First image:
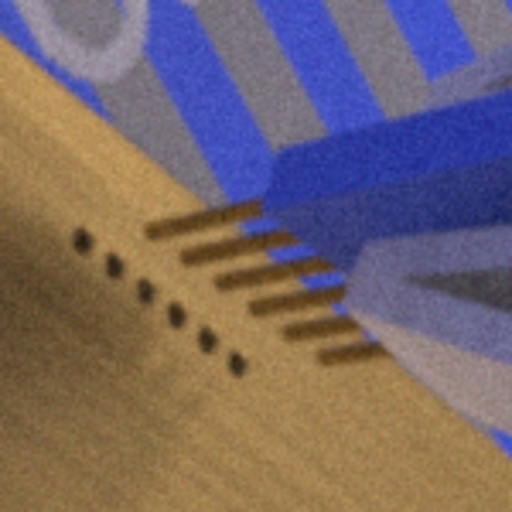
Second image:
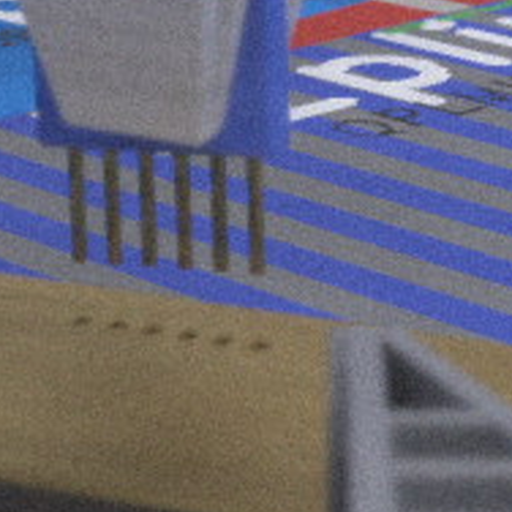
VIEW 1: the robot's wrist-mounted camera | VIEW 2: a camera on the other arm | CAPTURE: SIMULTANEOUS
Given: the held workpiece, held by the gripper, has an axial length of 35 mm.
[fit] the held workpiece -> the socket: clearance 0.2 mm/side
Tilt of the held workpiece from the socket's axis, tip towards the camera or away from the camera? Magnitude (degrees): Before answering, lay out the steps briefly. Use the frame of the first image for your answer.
If it were straight, the held workpiece would be seen about 52° from end-on
It's seen about 52° from end-on
Its tail end leans 52 - 52 = 0°
Final answer: 0 deg

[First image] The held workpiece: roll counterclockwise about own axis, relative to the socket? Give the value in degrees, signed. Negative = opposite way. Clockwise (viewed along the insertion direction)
0

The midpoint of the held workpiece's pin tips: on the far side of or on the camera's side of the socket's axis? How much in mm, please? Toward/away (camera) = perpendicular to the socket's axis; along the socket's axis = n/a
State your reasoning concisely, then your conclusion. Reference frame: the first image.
The first image: tip at [238, 295], socket at [163, 302]
The second image: tip at [167, 266], socket at [168, 332]
Let g be the gap along the axis, d the offset away from the first image's camera, and s the offset downward in the first image
s ≈ -0.1 mm
In the first image it looks 3.4 mm out along the axis: 0.77 g + 0.64 d = 3.4
In the second image it looks 0.0 mm across the axis (right is positive): 0.99 d + 0.15 s = 0.0
Solving: g = 4.4 mm, d = 0.0 mm
Final answer: 0.0 mm
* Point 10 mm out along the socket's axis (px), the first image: [339, 292]
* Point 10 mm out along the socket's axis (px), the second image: [166, 185]
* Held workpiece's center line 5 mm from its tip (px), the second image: [164, 191]
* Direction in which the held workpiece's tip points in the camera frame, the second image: [0.02, 0.97, 0.25]
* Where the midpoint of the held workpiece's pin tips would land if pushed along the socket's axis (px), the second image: [168, 331]
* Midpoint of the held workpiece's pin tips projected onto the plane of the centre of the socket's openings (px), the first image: [163, 300]
